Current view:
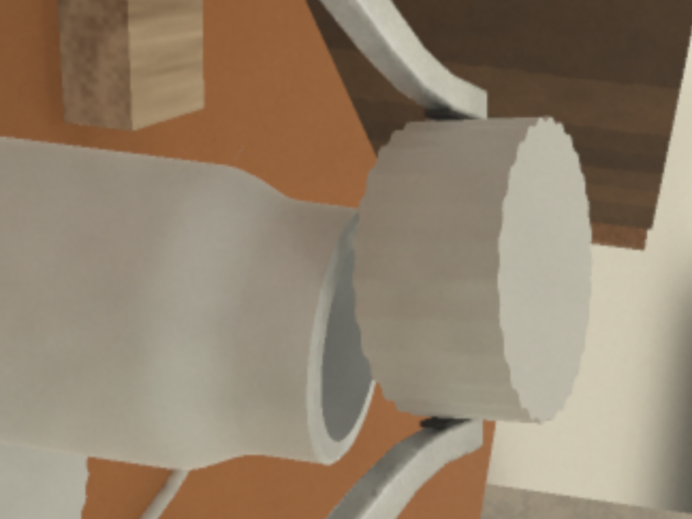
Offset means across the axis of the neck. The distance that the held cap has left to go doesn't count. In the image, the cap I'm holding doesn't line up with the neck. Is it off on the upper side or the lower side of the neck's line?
upper

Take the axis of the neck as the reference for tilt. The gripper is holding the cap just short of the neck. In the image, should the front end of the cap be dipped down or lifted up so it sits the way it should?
up

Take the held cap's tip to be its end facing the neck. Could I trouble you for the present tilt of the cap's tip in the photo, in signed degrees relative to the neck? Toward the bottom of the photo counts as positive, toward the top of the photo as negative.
+6°

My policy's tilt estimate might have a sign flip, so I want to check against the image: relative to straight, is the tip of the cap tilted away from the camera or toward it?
The tip is tilted away from the camera.
